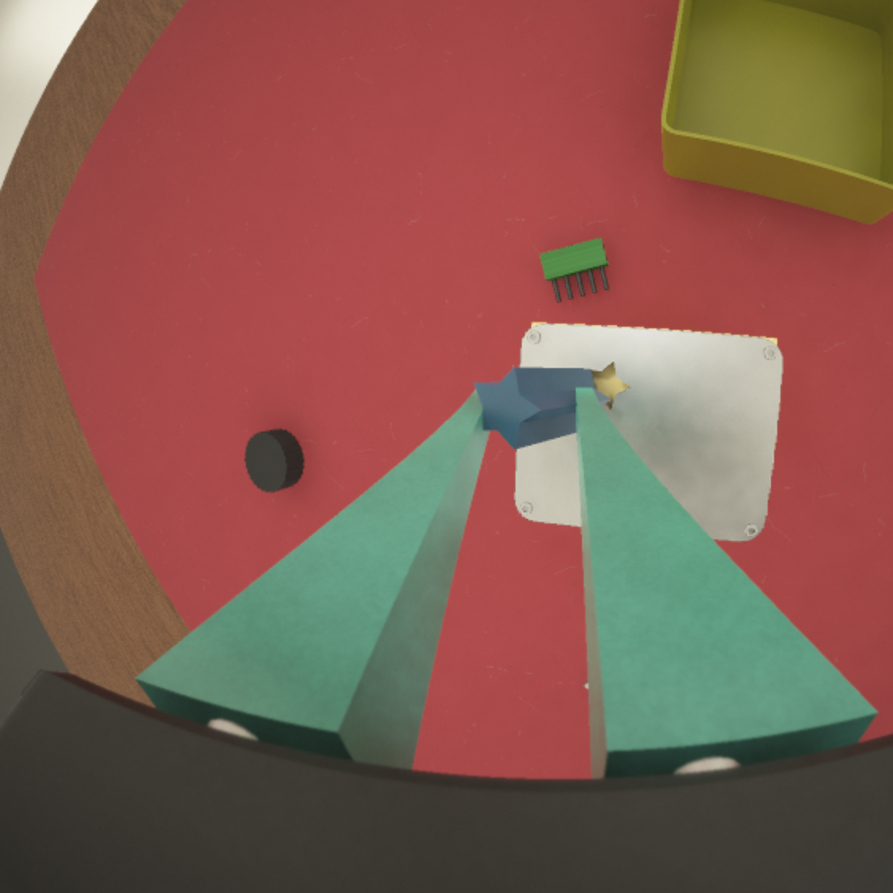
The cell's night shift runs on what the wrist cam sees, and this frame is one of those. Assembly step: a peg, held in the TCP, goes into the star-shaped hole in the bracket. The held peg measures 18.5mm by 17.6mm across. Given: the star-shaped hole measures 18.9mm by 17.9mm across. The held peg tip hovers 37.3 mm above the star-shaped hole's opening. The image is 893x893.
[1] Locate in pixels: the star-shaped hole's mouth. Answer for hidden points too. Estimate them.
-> [604, 385]

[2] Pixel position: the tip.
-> [581, 398]

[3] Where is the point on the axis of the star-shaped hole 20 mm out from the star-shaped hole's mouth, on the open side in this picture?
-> [597, 387]

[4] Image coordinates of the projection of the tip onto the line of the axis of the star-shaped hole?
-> [590, 390]

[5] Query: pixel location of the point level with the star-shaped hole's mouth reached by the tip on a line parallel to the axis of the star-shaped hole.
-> [597, 392]

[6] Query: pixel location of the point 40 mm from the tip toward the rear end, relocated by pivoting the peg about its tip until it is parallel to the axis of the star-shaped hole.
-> [553, 409]

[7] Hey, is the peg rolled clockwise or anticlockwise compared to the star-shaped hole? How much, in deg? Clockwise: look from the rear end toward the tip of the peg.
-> Anticlockwise, 3 degrees

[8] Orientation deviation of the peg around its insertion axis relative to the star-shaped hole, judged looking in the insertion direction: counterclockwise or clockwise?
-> counterclockwise

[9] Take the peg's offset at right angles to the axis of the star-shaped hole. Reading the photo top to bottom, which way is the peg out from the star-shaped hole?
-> Toward the bottom

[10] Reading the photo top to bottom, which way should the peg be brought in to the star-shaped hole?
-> Toward the top

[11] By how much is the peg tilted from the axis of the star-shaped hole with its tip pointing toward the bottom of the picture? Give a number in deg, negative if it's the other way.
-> 1

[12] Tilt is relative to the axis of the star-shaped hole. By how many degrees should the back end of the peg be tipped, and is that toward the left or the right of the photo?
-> 13°, toward the right.

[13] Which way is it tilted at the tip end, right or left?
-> right

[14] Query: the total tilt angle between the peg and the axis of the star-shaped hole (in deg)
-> 13 degrees
